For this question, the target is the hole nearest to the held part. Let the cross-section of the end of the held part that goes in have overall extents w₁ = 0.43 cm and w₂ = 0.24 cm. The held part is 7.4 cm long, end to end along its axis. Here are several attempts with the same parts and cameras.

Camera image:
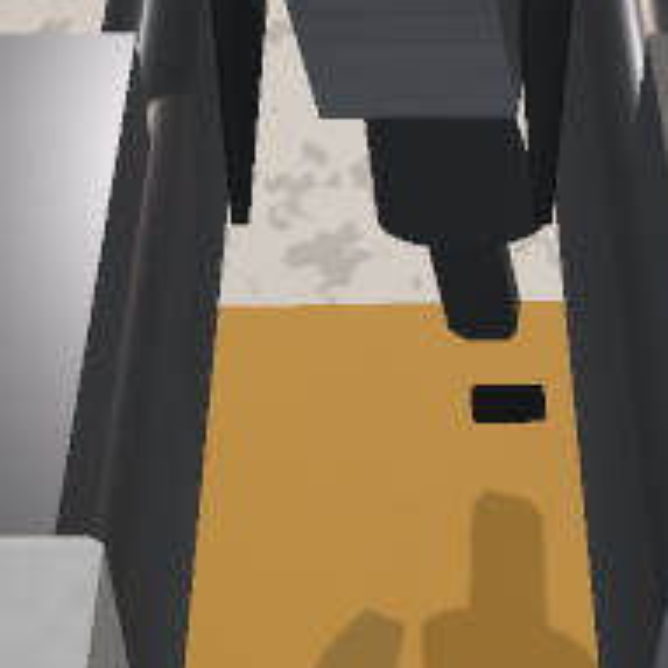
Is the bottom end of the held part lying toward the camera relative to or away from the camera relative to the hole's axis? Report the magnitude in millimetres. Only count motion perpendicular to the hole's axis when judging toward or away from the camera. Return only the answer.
0.5 mm toward
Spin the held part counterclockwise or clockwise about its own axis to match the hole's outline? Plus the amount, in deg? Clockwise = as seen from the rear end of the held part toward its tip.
9° counterclockwise
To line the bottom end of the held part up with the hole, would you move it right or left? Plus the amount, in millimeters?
1.4 mm right
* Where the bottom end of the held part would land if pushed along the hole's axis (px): (487, 409)
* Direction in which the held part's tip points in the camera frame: [0.17, 0.73, 0.66]

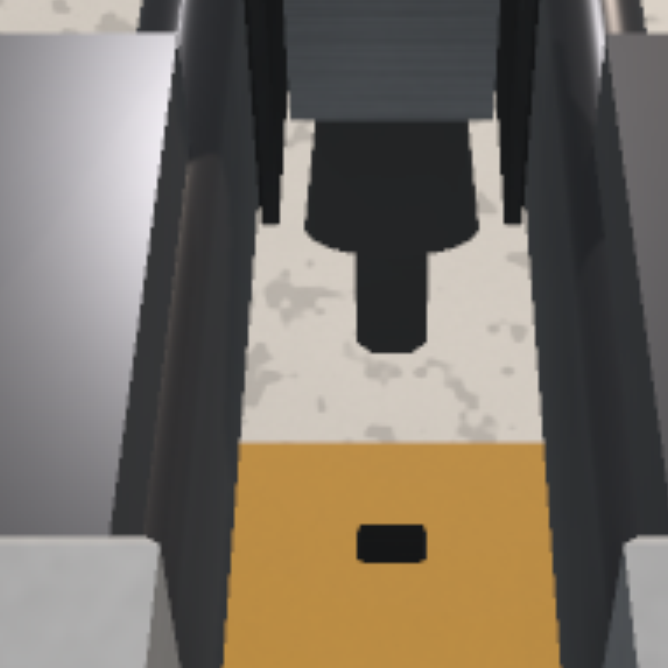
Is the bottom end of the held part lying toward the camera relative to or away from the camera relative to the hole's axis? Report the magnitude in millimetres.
0.0 mm
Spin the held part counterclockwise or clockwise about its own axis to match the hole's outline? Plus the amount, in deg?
0°
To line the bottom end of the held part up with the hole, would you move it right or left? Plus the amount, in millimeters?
0.0 mm
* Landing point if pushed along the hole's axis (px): (391, 543)
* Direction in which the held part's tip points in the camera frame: [0.00, 0.76, 0.65]

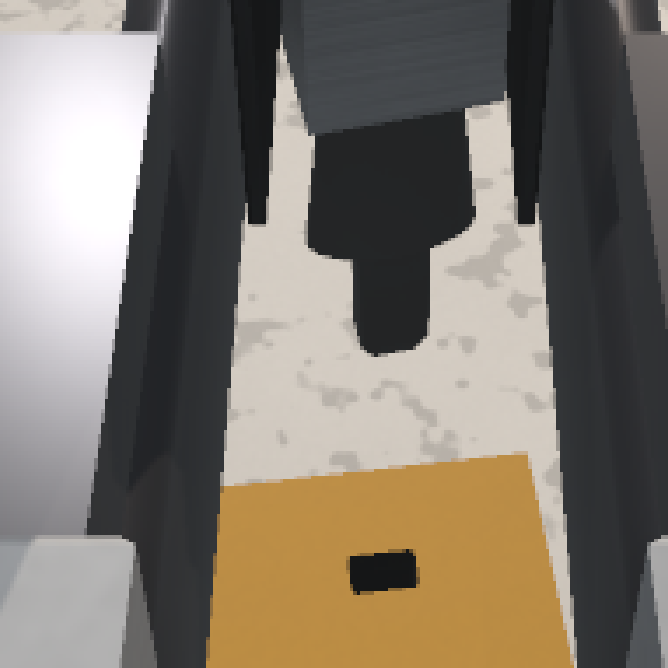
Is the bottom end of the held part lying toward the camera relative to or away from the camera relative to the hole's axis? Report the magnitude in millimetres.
0.9 mm away
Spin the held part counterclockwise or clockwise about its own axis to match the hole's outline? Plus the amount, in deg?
6° clockwise
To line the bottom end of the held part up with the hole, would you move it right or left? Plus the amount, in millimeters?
0.6 mm left
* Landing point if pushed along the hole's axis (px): (391, 559)
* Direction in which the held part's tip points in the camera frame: [0.00, 0.76, 0.65]

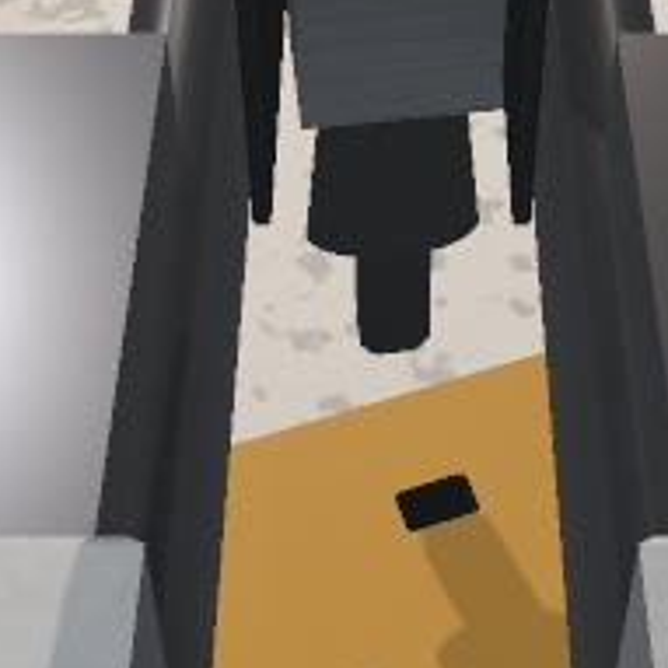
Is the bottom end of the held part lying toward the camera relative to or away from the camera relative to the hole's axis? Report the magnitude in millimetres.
5.4 mm away
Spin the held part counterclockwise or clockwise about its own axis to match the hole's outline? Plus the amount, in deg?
12° counterclockwise
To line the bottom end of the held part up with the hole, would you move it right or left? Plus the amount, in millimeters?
2.9 mm right
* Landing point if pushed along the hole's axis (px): (392, 427)
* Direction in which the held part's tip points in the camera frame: [0.00, 0.76, 0.65]

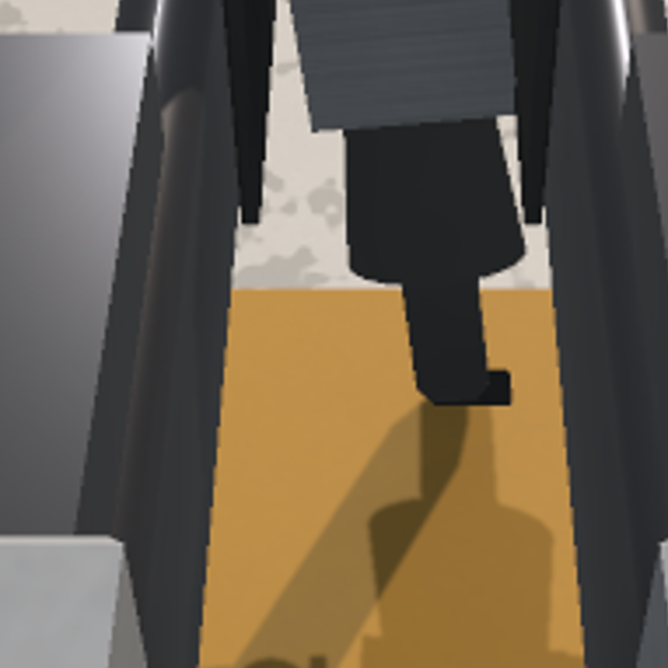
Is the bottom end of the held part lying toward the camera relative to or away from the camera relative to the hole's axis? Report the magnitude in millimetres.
0.9 mm toward
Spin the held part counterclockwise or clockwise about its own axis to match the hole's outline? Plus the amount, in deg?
0°
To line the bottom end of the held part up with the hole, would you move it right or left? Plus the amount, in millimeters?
1.0 mm right
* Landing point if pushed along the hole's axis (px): (454, 397)
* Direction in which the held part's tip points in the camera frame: [0.11, 0.83, 0.55]

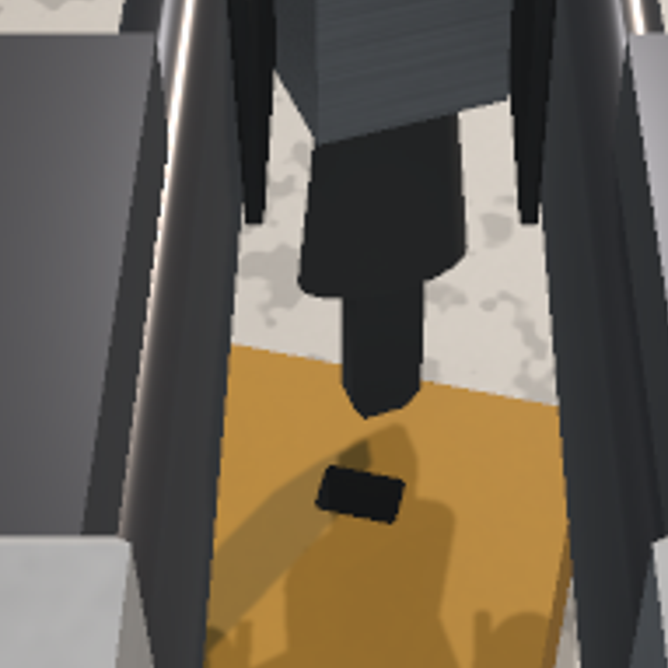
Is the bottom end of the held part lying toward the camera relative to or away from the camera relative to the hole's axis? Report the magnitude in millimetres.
4.7 mm away
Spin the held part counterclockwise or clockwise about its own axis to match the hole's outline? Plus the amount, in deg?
36° clockwise
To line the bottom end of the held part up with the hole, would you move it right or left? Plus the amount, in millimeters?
1.6 mm left
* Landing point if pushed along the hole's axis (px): (381, 421)
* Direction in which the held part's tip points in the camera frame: [-0.02, 0.85, 0.53]

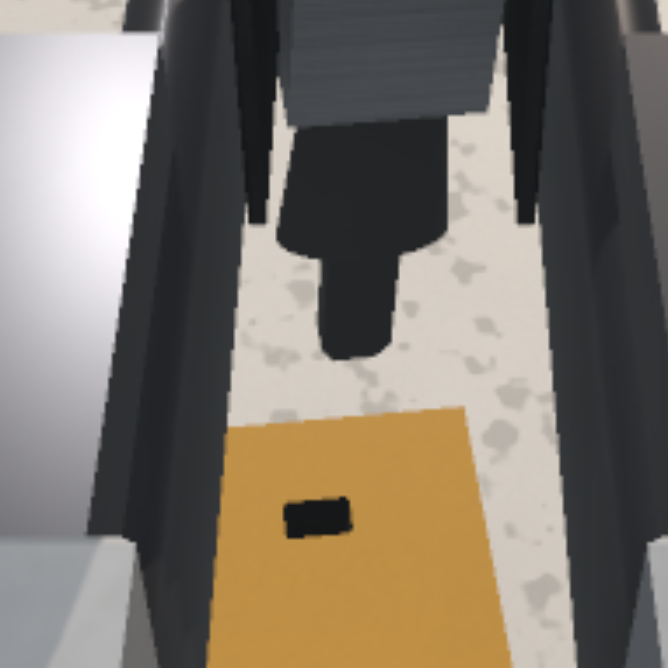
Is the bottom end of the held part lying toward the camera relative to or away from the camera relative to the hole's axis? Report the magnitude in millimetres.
3.1 mm toward
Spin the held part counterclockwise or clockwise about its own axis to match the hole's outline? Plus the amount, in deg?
3° clockwise
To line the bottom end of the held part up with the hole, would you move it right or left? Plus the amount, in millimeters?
2.1 mm left
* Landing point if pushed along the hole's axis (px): (346, 557)
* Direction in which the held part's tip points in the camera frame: [-0.07, 0.77, 0.64]
